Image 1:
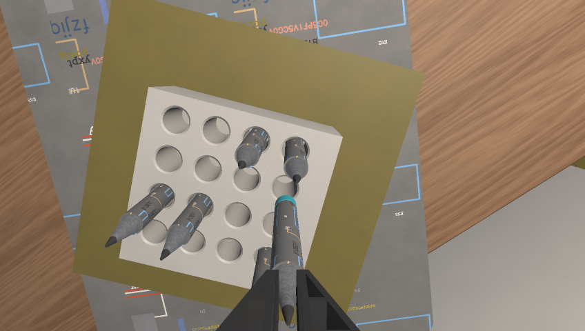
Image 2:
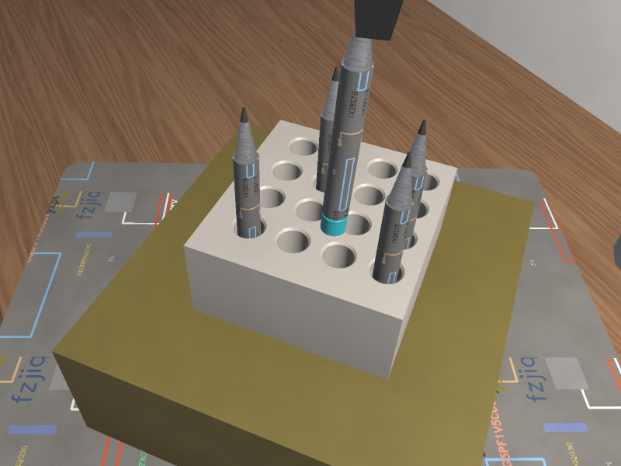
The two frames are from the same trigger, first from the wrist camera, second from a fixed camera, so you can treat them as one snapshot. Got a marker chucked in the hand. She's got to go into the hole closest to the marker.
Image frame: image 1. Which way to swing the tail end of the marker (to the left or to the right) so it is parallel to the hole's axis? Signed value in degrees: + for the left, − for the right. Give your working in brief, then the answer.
Leading end at (285, 204)
50 mm back along its center line: (286, 240)
If it were straight, that would be at (284, 244)
The difference has a component of 1.9 px to the right
At about 2.5 px/mm, that's 1.9 / 2.5 = 0.8 mm
Its tail end leans asin(0.8 / 50) = 1° that way, so its leading end points to the left
Final answer: 1

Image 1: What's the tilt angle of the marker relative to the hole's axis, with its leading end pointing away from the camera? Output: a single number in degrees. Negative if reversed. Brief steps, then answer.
If it were straight, the marker would be seen about 19° from end-on
It's seen about 17° from end-on
Its tail end leans 19 - 17 = 2° nearer to the camera, so its leading end points further from the camera
Final answer: 2

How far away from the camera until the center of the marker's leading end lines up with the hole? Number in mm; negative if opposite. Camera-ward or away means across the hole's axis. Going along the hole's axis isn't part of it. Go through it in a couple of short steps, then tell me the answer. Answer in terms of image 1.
Image 1: leading end at (285, 204), hole at (284, 189)
Image 2: leading end at (332, 228), hole at (338, 254)
Let g be the gap along the axis, d the offset away from image 1's camera, and s the offset to the right in image 1
s ≈ 0.8 mm
In image 1 it looks 8.3 mm out along the axis: 0.28 g + 0.96 d - 0.01 s = 8.3
In image 2 it looks 11.1 mm out along the axis: 0.68 g + 0.04 d - 0.73 s = 11.1
Solving: g = 17.0 mm, d = 3.7 mm
Final answer: -3.7
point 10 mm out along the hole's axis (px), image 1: (284, 194)
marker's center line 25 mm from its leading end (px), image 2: (339, 186)
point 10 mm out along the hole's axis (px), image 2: (340, 239)
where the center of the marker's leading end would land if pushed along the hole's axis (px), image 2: (330, 254)
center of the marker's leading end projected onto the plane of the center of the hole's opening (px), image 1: (285, 195)
